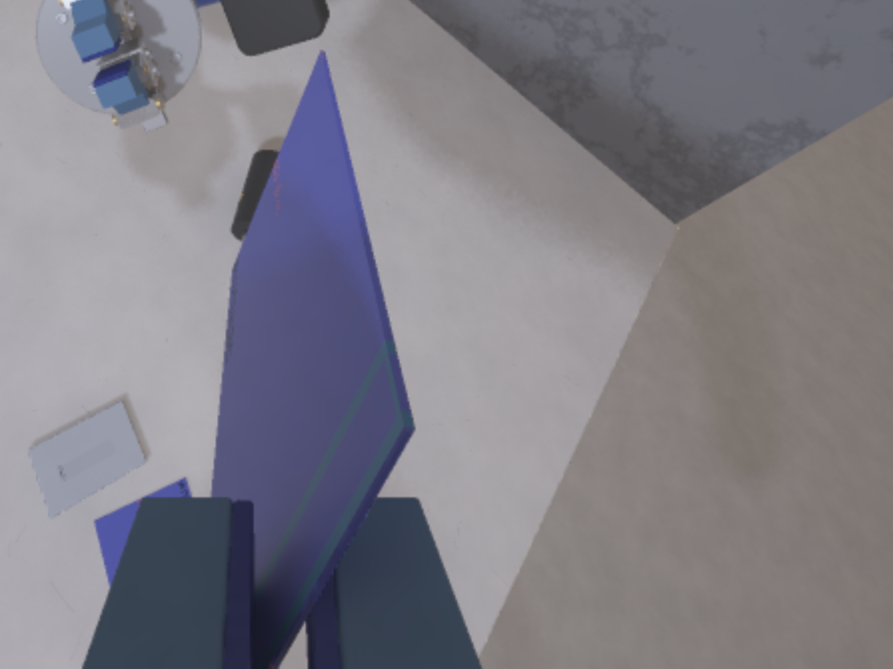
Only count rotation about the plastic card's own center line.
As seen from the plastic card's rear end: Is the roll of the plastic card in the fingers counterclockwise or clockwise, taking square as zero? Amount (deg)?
19.8° clockwise
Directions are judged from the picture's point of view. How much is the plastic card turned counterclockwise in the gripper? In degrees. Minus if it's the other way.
-19.8
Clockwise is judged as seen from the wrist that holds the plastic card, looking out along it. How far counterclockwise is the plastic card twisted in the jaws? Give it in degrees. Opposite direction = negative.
-19.8
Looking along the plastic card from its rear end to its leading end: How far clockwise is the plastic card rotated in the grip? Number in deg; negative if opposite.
19.8
